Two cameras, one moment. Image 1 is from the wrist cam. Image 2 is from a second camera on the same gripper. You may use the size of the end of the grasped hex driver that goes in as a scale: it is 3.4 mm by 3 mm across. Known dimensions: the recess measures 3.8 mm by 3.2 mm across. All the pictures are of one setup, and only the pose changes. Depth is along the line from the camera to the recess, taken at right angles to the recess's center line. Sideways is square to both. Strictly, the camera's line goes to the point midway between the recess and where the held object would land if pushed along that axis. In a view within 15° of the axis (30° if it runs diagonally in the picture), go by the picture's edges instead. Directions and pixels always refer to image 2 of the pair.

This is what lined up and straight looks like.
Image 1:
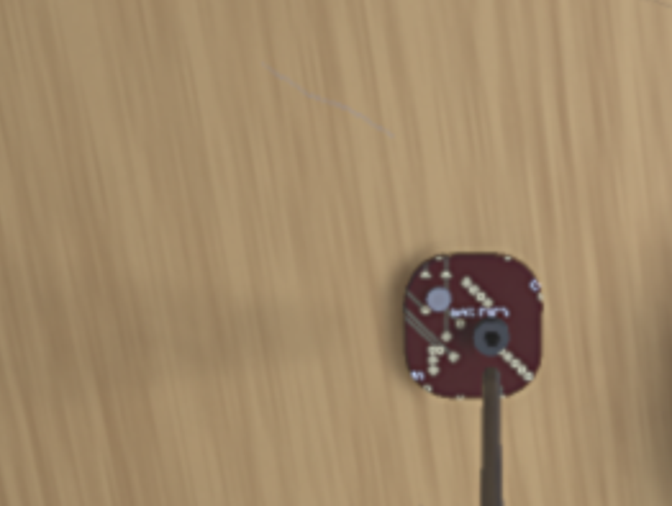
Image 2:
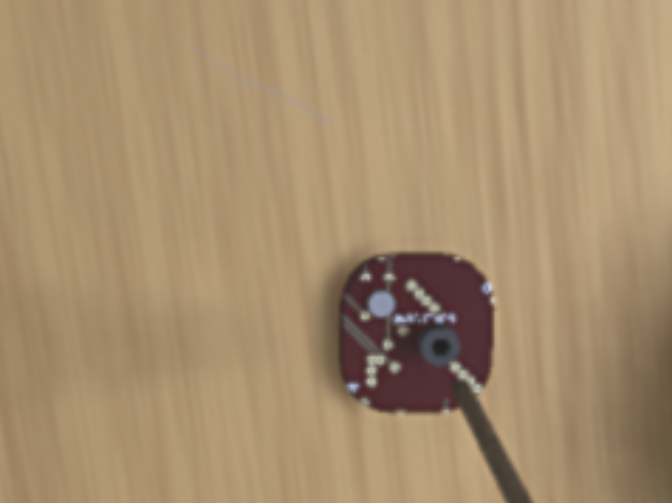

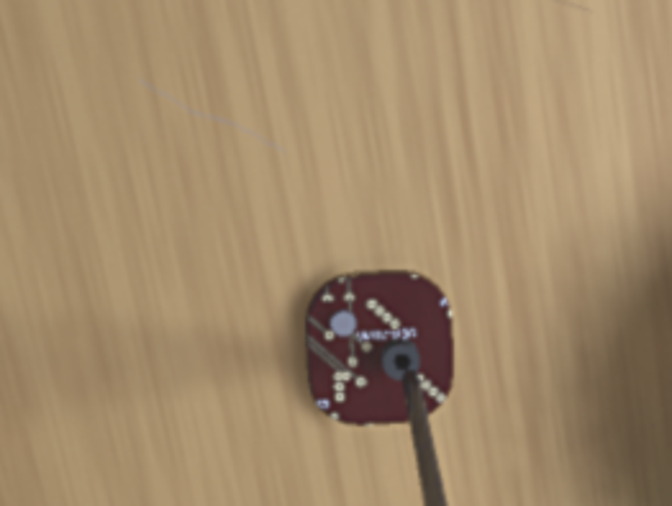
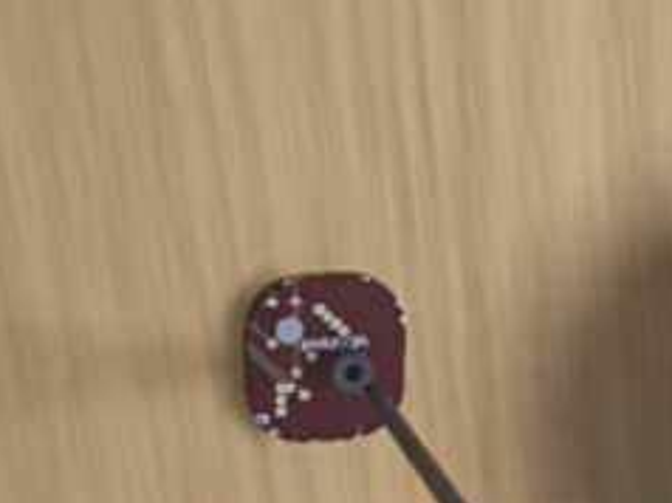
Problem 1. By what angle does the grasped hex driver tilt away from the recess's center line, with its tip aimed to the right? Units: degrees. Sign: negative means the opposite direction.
1
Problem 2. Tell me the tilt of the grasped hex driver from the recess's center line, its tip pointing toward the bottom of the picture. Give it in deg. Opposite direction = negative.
2
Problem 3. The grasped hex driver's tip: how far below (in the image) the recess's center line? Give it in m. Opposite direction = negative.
-0.0003
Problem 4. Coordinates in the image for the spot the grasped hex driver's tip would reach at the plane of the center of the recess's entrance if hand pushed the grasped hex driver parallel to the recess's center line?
x=358, y=371

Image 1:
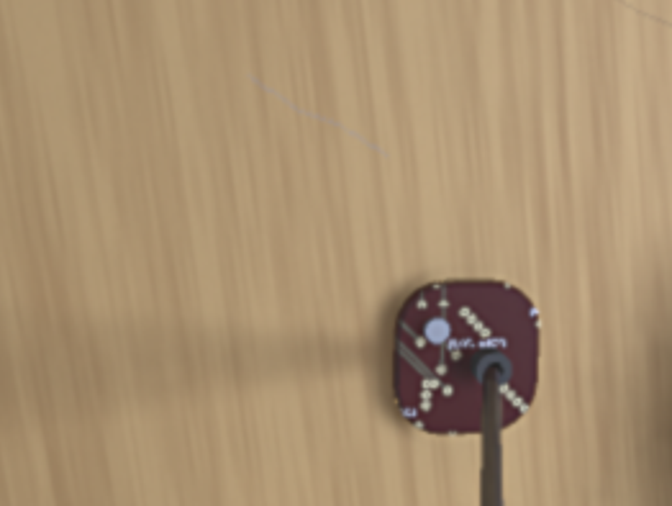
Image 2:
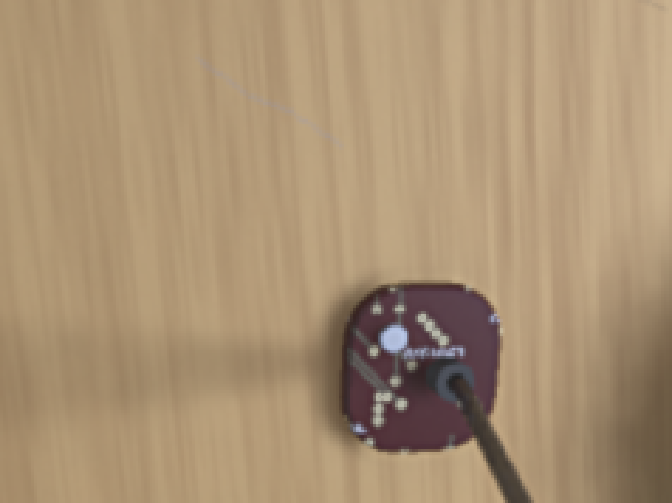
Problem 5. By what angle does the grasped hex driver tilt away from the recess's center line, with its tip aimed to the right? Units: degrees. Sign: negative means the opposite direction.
15
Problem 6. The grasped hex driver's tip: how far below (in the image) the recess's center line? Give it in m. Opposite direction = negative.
-0.0021
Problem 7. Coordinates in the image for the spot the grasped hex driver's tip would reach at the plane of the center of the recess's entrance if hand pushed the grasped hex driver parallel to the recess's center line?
x=440, y=372

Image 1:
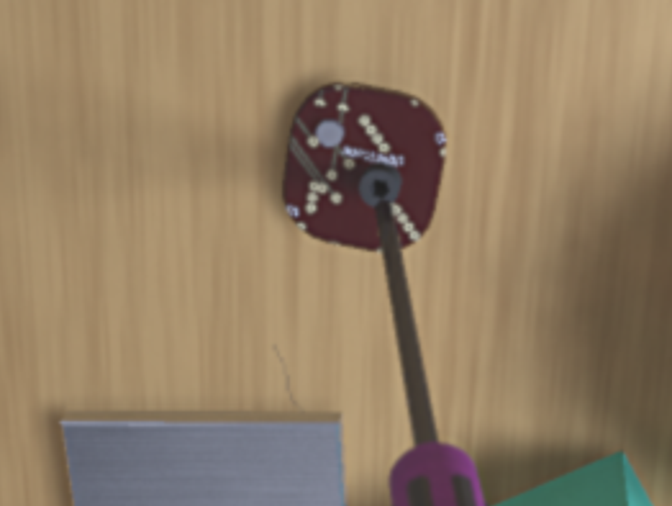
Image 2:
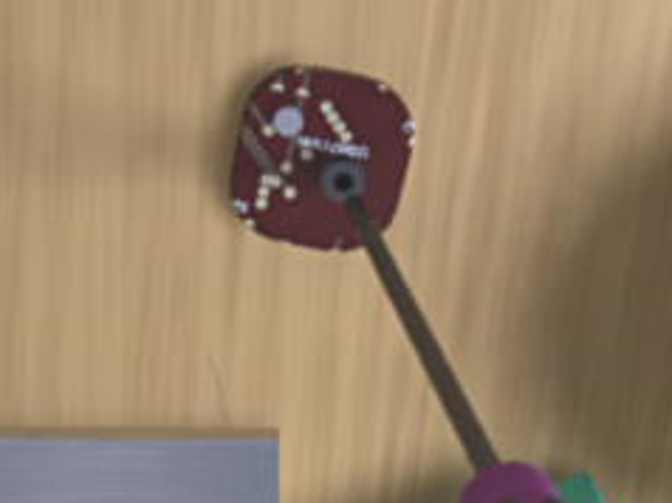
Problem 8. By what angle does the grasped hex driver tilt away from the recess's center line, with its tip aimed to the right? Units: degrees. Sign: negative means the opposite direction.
-9
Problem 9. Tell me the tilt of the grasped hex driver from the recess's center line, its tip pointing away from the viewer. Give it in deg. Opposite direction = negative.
-6
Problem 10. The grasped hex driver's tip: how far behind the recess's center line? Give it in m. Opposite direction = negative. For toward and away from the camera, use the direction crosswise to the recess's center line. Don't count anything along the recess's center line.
0.0014
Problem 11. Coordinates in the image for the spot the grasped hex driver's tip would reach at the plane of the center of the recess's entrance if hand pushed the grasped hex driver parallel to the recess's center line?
x=351, y=189

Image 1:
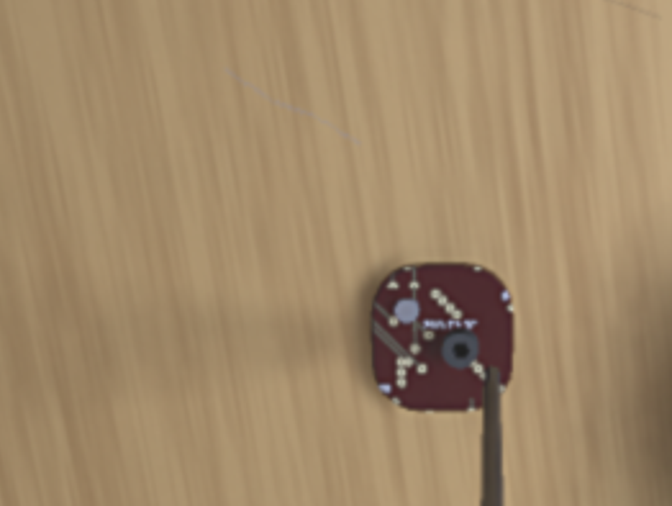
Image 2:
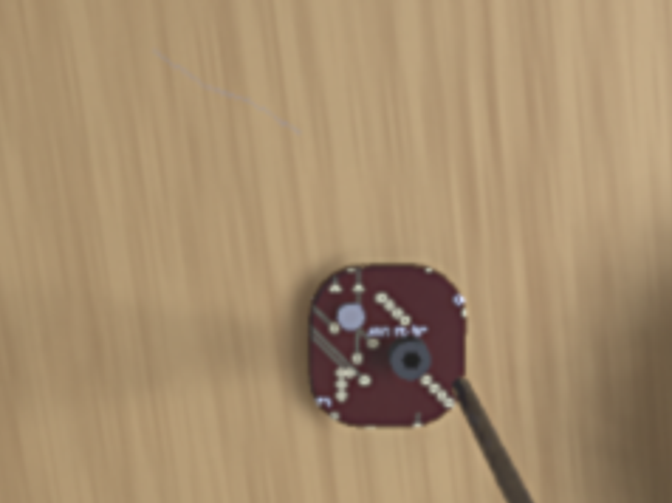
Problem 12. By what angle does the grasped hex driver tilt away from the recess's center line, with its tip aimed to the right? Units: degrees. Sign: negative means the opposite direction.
0
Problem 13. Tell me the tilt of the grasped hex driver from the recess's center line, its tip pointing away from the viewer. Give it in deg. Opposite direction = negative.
0
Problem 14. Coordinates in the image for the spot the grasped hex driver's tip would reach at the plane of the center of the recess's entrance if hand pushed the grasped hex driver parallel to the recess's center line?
x=446, y=357

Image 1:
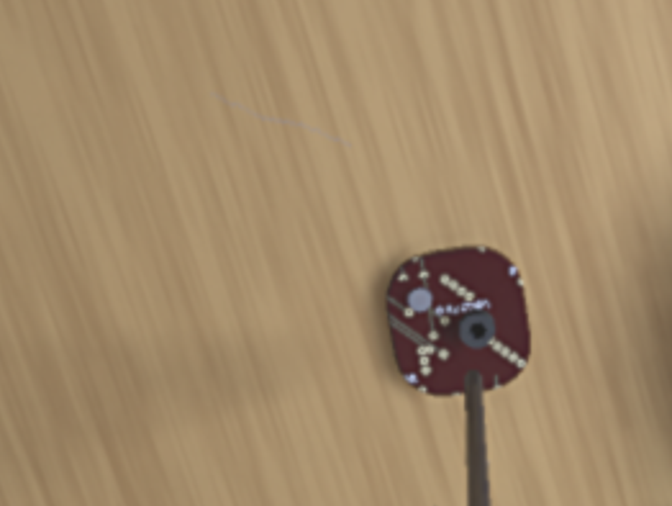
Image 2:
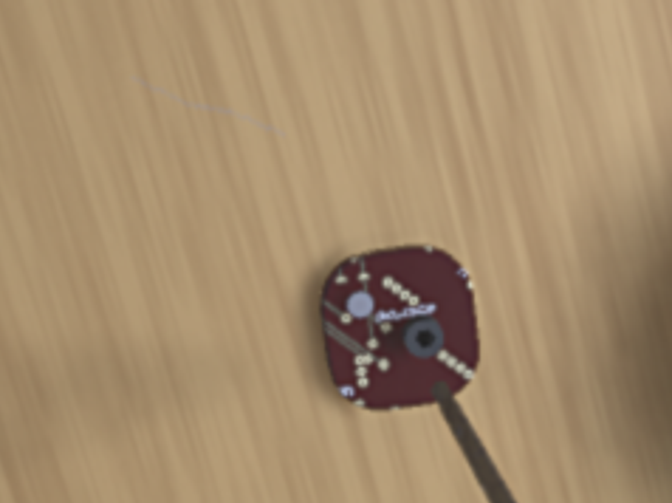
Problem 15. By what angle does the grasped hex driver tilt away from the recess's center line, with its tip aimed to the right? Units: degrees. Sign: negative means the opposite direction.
-1
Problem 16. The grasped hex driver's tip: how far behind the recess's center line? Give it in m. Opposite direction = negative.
0.0016
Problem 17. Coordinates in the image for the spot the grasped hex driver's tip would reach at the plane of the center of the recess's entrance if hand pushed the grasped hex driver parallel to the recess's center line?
x=420, y=350
